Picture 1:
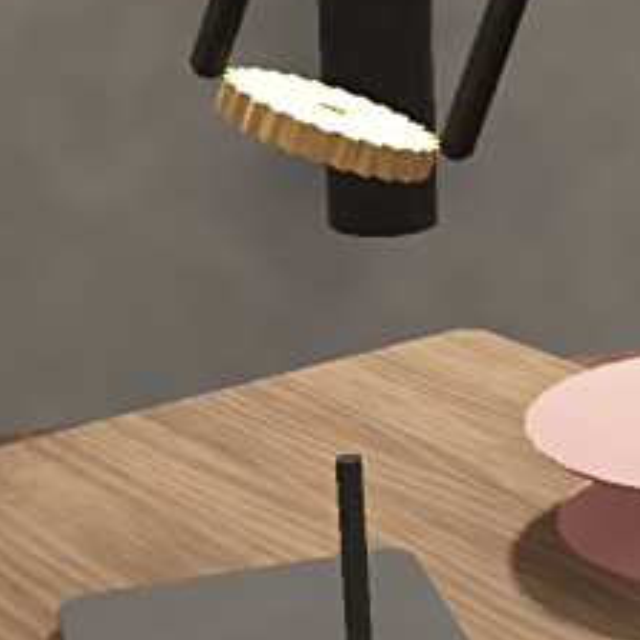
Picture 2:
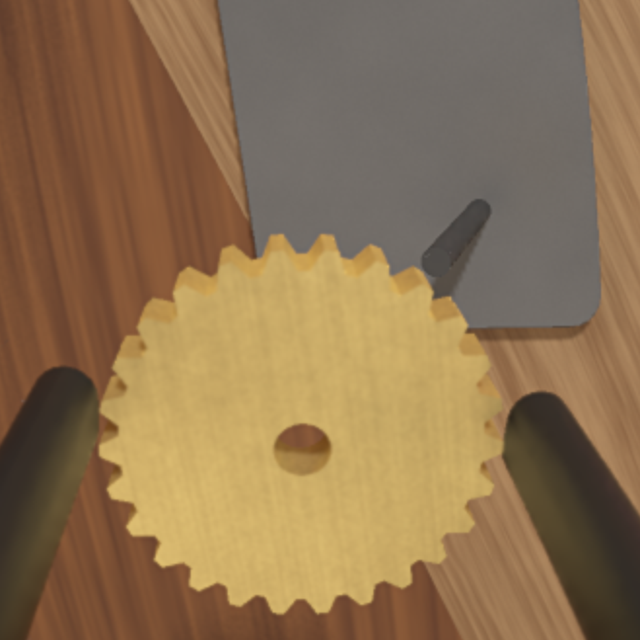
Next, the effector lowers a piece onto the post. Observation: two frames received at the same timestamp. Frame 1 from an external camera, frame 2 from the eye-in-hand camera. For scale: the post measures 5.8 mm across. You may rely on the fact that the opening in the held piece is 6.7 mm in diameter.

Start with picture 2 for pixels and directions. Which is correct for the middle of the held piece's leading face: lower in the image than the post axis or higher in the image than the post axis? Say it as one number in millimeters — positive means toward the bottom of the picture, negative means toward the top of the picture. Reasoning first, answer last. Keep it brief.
Leading end at (300, 423), post at (435, 262)
Gap along the axis ≈ 72.8 mm
Pushed straight on, it lands at (427, 273)
Its miss has a component of 12.1 px toward the bottom of the picture
Scale that way ≈ 5.07 px/mm
Offset = 12.1 / 5.07 = 2.4 mm
Answer: 2.4
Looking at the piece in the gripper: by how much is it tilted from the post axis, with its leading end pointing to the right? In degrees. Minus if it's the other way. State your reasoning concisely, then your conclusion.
Leading end at (300, 423)
10 mm back along its center line: (303, 462)
If it were straight, that would be at (270, 458)
The difference has a component of 31.4 px to the right
At about 8.6 px/mm, that's 31.4 / 8.6 = 3.7 mm
Its tail end leans asin(3.7 / 10) = 22° that way, so its leading end points to the left
Answer: -22
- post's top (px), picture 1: (348, 458)
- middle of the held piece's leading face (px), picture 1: (322, 140)
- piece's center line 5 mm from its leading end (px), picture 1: (330, 117)
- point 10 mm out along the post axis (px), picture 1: (346, 415)
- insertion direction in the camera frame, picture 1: [0.01, 0.96, 0.28]
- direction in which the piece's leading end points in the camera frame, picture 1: [-0.35, 0.91, 0.20]
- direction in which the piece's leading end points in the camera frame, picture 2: [-0.01, -0.42, 0.91]
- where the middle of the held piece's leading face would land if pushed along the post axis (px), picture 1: (342, 462)
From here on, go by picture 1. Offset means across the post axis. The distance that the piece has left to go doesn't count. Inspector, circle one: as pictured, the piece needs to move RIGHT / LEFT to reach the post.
Right
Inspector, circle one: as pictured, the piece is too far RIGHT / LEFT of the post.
Left
